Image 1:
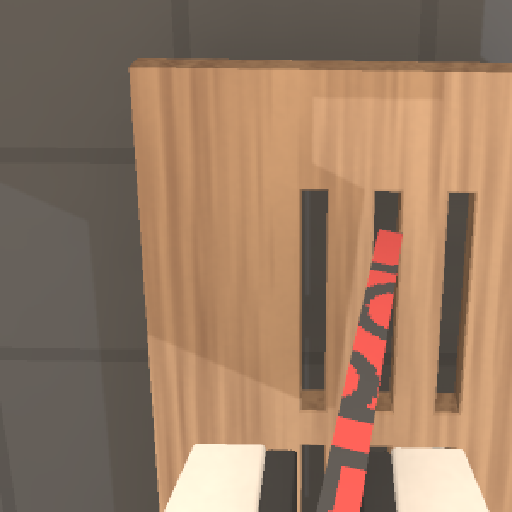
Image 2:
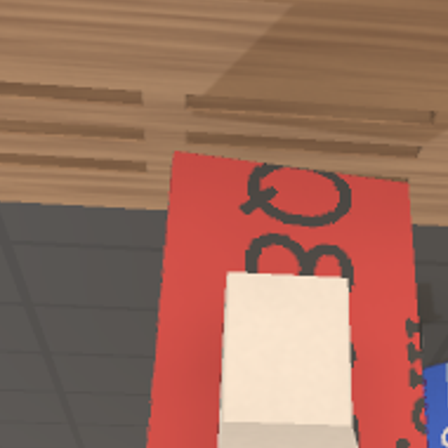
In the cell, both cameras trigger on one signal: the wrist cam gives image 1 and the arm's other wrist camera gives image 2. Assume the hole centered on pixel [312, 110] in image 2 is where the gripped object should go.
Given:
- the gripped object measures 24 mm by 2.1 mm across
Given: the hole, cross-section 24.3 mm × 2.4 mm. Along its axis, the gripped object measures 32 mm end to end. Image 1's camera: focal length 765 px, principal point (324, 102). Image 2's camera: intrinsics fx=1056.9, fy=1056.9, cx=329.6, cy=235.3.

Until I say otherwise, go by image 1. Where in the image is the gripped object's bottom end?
(371, 344)

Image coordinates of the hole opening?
(313, 306)

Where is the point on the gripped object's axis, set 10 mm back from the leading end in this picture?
(357, 419)

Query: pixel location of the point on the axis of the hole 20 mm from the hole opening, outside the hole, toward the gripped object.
(305, 461)

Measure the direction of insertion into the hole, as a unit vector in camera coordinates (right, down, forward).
[0.02, -0.30, 0.95]

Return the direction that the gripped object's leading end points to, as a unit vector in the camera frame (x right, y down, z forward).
[0.17, -0.30, 0.94]

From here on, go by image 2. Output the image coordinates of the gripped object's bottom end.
(291, 172)

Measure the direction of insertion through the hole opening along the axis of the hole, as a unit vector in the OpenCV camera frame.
[0.00, -0.90, 0.43]

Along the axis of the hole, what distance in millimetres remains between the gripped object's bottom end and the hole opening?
3.9 mm

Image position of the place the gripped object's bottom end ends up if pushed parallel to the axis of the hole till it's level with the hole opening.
(292, 138)

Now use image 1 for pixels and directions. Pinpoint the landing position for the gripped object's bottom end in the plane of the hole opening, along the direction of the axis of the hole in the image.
(369, 320)

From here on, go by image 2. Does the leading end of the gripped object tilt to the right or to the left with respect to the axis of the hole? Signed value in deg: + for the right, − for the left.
-1

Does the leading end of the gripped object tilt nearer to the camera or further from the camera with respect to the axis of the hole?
Further

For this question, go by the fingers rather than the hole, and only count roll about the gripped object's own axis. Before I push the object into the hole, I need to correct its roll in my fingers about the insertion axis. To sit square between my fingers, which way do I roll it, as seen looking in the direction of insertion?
Counterclockwise

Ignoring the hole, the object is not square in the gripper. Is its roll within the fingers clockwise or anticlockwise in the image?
Clockwise

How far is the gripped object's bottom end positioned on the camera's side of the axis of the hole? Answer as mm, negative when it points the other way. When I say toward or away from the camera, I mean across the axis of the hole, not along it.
-5.3

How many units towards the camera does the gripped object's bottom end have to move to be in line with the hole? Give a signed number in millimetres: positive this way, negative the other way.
+5.3

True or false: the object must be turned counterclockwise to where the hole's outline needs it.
True
